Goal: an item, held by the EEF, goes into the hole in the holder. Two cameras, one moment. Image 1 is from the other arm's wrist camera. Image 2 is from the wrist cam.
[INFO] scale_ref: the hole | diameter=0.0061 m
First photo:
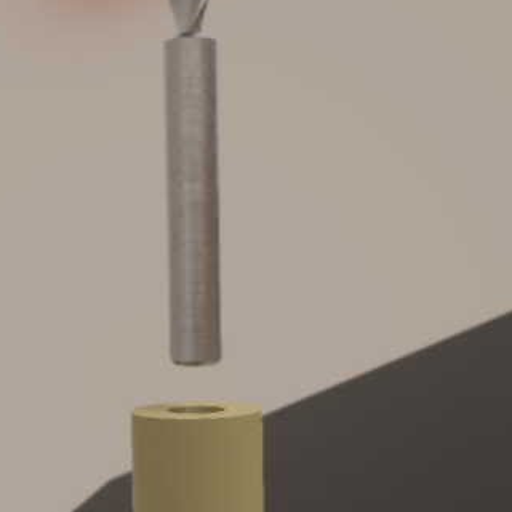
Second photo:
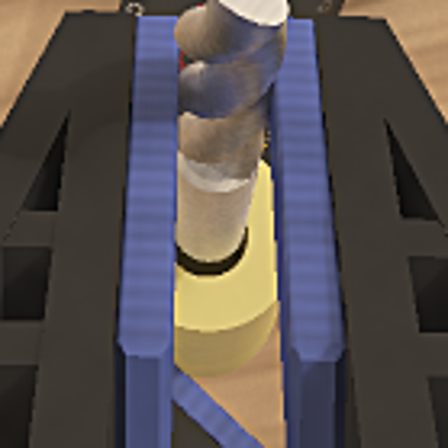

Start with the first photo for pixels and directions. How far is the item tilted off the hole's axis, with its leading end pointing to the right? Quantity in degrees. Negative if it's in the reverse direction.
-0.1
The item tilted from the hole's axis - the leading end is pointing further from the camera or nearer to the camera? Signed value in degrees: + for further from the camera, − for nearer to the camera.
+0.3
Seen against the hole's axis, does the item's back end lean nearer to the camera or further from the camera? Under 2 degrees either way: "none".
none
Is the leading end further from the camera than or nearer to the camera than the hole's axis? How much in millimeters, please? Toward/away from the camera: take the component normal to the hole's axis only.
0 mm
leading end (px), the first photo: (195, 364)
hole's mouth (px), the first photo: (196, 409)
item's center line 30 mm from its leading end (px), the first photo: (190, 64)
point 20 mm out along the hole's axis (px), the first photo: (192, 213)
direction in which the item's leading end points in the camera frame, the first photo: [0.02, 0.99, 0.11]
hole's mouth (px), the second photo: (206, 234)
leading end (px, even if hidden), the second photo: (208, 224)
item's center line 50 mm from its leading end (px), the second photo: (224, 85)
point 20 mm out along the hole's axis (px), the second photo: (210, 191)
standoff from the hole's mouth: 5 mm
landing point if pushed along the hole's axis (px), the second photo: (207, 233)
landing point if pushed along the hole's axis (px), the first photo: (196, 409)
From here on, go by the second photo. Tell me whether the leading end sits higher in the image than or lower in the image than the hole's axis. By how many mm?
0 mm
